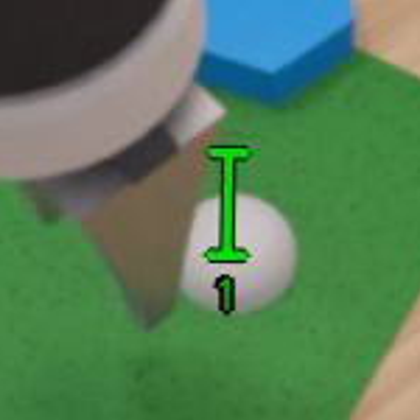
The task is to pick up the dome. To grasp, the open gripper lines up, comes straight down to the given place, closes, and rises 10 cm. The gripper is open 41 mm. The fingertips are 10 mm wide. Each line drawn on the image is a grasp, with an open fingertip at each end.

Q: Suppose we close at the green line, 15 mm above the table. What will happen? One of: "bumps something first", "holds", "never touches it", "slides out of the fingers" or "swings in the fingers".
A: bumps something first
